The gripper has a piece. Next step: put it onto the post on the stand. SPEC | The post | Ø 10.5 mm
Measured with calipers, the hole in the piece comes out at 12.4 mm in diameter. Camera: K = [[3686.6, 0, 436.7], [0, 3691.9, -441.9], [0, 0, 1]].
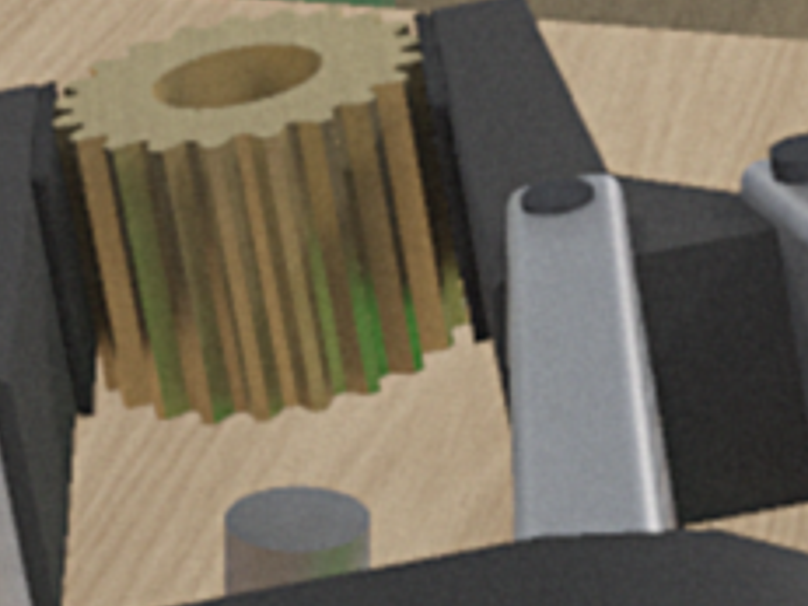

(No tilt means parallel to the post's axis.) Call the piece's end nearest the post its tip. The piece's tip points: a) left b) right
b
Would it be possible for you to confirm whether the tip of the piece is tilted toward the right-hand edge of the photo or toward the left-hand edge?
It is tilted toward the right-hand edge.
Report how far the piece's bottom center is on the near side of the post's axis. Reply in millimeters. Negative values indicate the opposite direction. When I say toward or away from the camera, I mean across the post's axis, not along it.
-5.7
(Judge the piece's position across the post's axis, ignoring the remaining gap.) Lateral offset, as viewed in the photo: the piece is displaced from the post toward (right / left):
Left
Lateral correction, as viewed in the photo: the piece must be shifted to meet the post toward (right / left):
Right
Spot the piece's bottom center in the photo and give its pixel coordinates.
[286, 338]
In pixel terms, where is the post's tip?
[297, 517]
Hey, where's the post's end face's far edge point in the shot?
[297, 485]
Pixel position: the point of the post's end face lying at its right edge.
[371, 517]
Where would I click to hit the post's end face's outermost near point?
[297, 551]
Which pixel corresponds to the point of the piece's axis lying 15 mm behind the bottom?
[249, 143]
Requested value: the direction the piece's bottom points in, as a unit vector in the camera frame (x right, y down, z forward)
[0.16, 0.96, 0.21]
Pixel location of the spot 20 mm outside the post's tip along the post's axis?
[299, 250]
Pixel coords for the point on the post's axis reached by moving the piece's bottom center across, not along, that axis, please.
[298, 370]
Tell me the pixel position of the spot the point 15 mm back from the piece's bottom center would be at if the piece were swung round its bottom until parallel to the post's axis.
[287, 139]
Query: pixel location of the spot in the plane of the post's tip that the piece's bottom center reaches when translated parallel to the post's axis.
[285, 483]
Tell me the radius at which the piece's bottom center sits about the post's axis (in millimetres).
5.7 mm
